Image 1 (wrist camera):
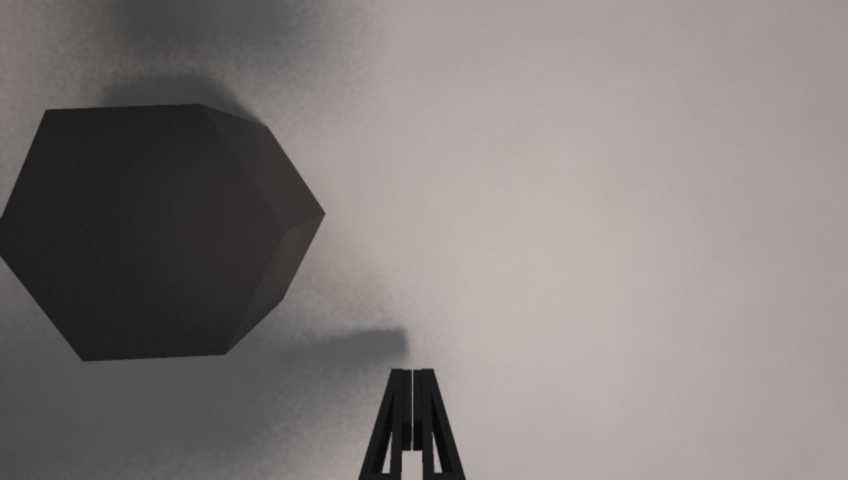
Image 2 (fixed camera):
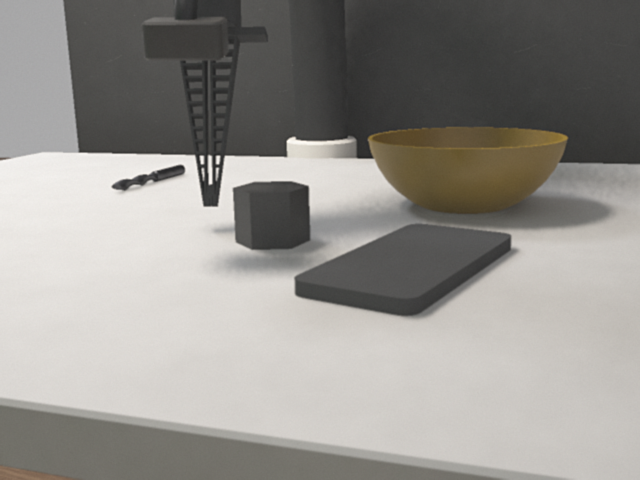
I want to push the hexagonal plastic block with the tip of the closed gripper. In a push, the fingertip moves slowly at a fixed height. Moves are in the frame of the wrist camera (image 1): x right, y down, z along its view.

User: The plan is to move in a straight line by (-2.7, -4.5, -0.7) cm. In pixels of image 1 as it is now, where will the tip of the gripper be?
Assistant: (288, 188)

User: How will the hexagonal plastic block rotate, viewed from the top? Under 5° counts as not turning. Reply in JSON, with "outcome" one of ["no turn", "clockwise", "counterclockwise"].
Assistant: {"outcome": "counterclockwise"}
